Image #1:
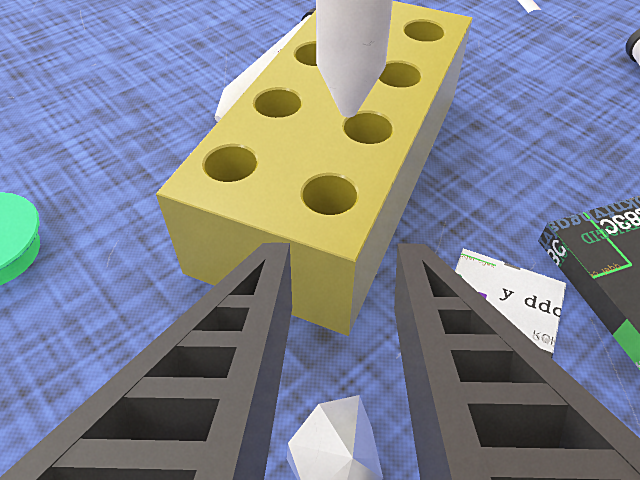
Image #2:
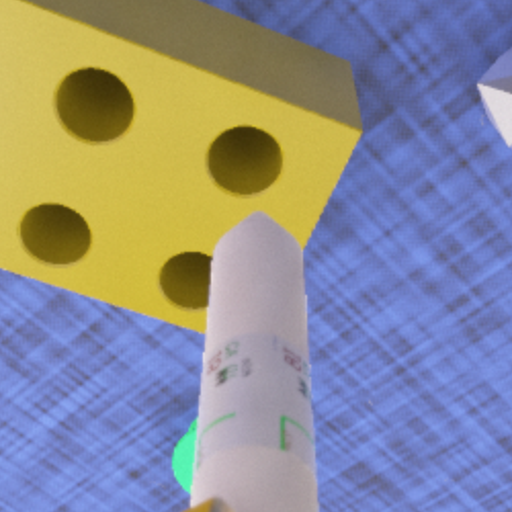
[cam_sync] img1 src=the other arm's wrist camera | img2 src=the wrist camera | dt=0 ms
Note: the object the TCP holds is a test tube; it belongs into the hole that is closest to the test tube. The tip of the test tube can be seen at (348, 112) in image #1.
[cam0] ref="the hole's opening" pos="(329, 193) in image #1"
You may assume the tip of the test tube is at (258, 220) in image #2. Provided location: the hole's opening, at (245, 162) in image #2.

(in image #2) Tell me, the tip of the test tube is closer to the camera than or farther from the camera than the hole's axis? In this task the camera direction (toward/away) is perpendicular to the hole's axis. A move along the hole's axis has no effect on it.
Closer
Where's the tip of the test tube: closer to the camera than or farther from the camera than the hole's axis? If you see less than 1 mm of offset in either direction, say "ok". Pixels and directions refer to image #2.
Closer
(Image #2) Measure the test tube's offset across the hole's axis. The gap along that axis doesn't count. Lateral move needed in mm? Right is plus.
-4.1 mm
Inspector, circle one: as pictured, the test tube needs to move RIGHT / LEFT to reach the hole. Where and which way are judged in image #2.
Left
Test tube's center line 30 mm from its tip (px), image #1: (353, 24)
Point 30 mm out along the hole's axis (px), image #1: (331, 132)
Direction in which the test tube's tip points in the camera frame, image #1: [-0.01, 0.63, 0.78]
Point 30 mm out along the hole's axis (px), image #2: (242, 215)
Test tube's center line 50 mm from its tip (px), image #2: (256, 348)
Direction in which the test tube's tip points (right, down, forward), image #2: [0.01, -0.60, 0.80]
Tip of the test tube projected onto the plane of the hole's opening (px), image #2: (260, 145)
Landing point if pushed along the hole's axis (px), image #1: (343, 201)
